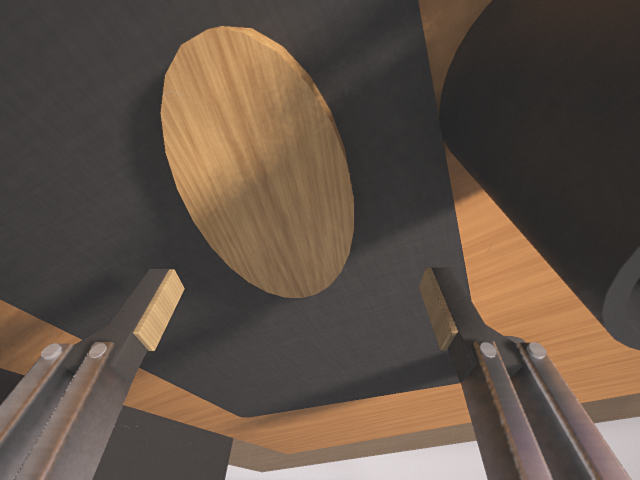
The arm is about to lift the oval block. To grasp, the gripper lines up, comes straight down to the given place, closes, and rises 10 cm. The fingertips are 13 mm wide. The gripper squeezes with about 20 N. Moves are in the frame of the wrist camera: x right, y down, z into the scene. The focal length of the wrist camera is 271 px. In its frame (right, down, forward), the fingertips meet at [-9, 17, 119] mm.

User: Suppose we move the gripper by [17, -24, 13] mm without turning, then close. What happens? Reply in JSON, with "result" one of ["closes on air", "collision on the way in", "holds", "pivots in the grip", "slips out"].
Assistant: {"result": "collision on the way in"}

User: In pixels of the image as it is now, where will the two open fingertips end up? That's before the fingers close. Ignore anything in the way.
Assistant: [228, 226] and [446, 225]

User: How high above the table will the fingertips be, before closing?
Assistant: 7 mm

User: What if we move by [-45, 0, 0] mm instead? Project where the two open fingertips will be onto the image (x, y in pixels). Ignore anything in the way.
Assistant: [78, 278] and [319, 277]

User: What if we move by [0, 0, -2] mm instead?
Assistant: [177, 279] and [423, 278]

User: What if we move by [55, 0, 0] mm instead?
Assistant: [304, 278] and [547, 277]
